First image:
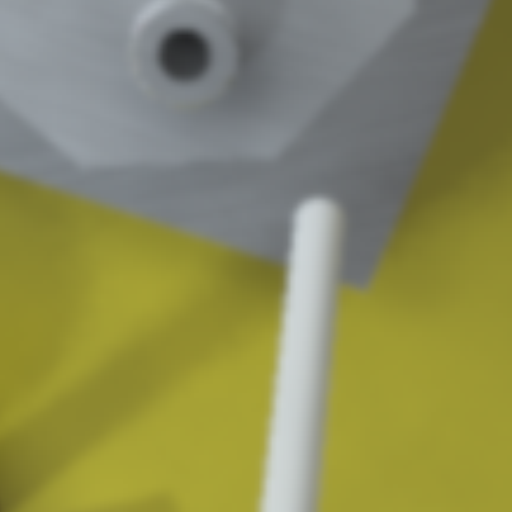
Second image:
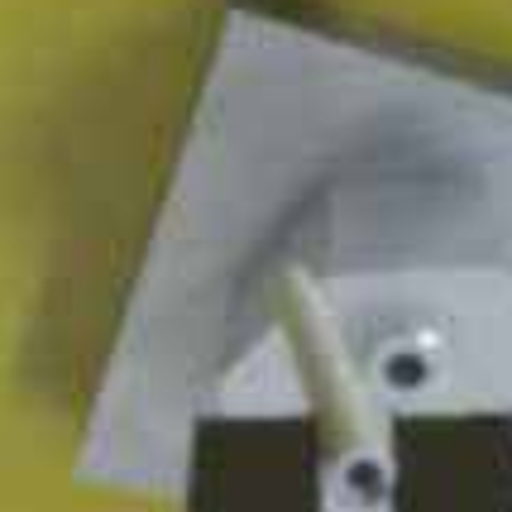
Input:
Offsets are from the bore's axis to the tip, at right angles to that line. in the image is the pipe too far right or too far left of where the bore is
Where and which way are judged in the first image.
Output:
too far right
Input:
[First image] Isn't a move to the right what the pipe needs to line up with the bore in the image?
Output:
No
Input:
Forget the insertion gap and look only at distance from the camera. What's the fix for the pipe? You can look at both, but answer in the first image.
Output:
Move it toward the camera.
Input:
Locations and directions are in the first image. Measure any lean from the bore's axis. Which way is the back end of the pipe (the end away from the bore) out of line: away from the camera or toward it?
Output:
Away from the camera
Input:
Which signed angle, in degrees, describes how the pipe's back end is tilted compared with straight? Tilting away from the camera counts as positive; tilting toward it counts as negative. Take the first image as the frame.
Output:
+20.3°
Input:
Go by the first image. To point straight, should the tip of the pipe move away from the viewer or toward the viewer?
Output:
away
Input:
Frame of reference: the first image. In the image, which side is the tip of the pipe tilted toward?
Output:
Right
